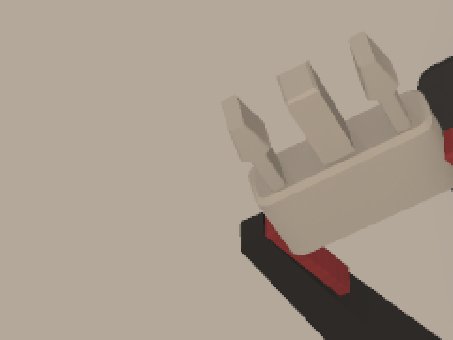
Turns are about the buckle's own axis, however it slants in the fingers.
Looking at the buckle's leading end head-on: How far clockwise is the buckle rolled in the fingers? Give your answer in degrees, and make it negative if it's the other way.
-12
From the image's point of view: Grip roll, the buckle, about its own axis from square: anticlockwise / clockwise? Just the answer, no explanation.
anticlockwise
